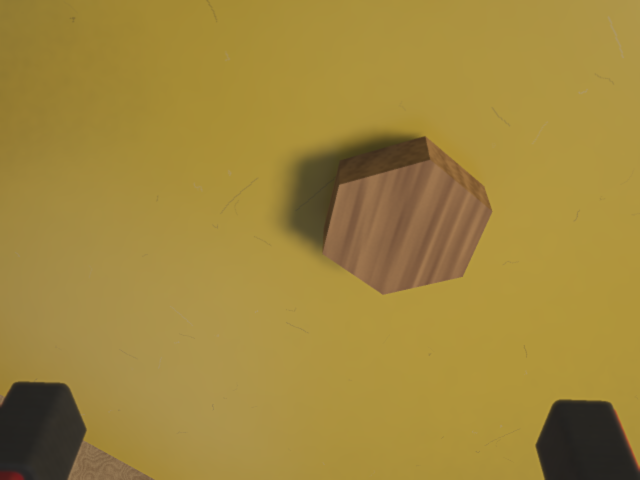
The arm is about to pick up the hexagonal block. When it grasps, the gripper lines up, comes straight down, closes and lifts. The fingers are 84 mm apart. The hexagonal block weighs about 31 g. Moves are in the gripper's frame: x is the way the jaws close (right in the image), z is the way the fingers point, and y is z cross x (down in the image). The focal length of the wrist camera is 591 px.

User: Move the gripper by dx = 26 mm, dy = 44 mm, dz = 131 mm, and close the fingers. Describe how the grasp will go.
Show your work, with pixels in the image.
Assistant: Open fingertips: [284, 197] and [495, 203]
Their height above the table: 6 mm
Way in: clear.
The fingers overlap it by 11 mm from their tips.
Width at the pads: 60 mm
Once gripped, the pads press on it head-on.
Weight: about 31 g
Center of mass: [402, 220], 8 mm horizontally from the middle of where it's gripped
The pads can hold that.
Answer: It's held firmly, and lifts cleanly.

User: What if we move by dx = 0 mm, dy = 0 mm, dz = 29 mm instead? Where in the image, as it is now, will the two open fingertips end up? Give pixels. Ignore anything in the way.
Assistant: [126, 295] and [508, 306]
